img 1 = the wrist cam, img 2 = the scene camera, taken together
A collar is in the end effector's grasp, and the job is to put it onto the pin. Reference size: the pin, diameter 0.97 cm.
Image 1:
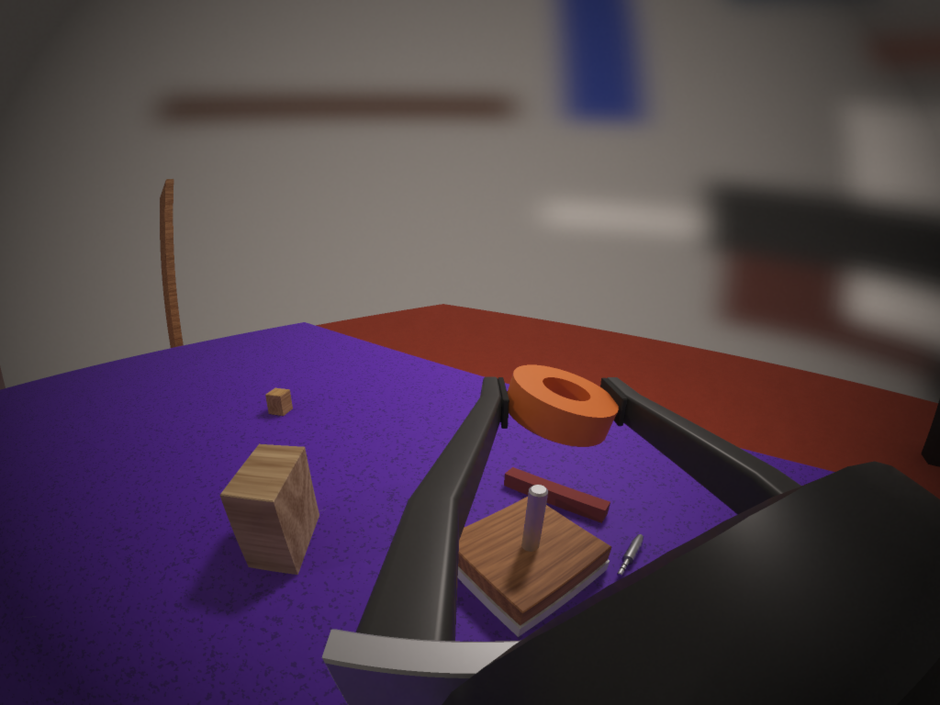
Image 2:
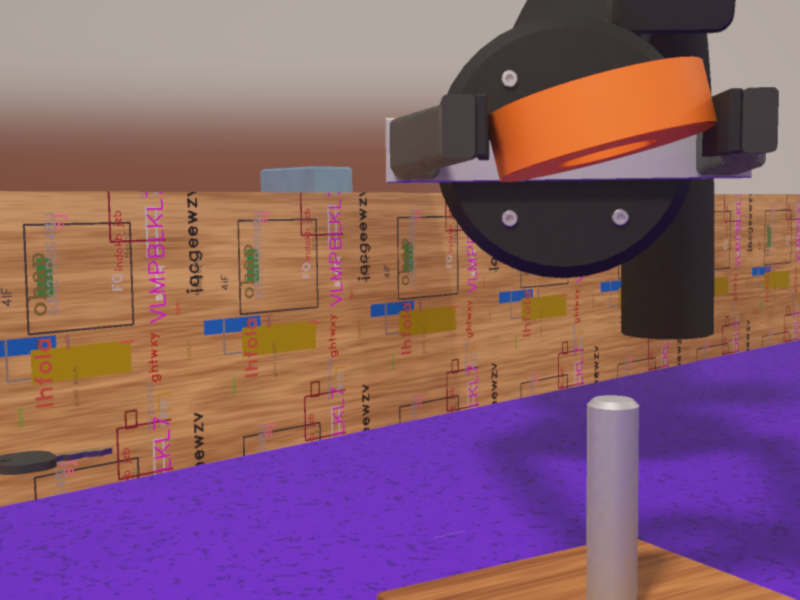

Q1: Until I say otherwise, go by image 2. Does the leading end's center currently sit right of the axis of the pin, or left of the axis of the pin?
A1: left
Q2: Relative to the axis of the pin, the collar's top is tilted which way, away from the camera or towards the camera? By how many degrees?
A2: away, 2°
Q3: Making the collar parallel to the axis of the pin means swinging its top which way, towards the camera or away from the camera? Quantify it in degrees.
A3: towards, 2°
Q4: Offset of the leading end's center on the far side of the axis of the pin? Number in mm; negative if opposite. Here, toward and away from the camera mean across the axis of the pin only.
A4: 15
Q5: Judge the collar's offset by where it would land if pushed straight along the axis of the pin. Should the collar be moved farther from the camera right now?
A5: No
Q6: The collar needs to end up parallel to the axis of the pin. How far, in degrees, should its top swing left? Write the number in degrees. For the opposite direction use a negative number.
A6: -14
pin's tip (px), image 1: (538, 489)
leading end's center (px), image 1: (556, 416)
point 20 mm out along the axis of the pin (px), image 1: (543, 455)
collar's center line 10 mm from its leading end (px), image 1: (564, 394)
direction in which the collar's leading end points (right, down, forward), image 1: [-0.25, 0.92, 0.30]
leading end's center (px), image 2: (606, 154)
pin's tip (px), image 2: (612, 399)
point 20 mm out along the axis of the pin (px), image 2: (613, 294)
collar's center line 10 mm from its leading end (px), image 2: (594, 105)
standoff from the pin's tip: 47 mm
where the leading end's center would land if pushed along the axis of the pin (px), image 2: (605, 385)
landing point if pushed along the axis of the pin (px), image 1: (543, 507)
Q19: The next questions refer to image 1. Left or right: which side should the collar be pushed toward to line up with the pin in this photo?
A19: left
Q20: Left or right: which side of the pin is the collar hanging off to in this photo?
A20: right
